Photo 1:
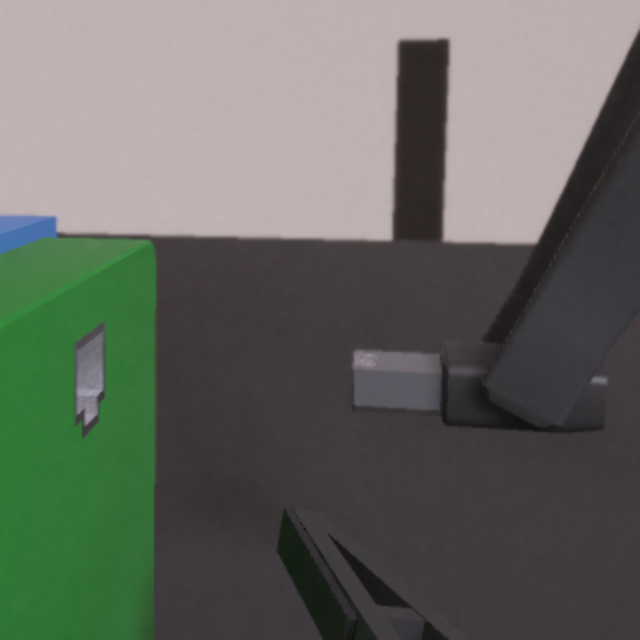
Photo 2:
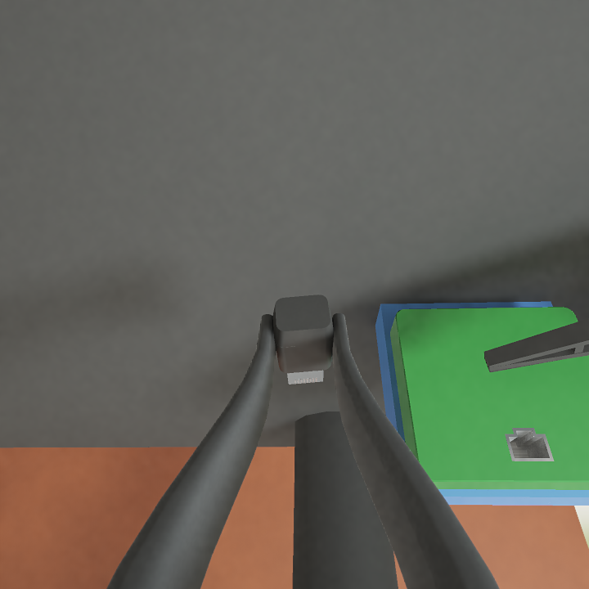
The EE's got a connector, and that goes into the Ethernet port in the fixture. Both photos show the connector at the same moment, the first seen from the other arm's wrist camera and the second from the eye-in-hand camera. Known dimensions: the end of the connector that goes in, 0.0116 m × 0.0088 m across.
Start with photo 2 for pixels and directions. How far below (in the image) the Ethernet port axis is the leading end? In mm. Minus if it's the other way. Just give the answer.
-18.1
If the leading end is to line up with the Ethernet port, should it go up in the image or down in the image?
down
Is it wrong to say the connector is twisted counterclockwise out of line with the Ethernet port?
No
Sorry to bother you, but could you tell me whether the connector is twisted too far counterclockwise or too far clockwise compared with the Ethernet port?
Counterclockwise
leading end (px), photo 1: (353, 377)
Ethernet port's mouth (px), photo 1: (90, 371)
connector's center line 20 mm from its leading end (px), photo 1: (472, 383)
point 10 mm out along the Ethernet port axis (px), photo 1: (175, 376)
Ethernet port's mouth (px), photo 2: (528, 447)
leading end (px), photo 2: (304, 374)
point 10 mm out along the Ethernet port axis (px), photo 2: (541, 439)
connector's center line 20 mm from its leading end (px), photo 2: (303, 347)
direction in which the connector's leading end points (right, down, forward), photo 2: [0.05, 0.56, 0.83]
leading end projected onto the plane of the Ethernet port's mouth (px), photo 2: (306, 402)
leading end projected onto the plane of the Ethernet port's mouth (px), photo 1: (196, 368)
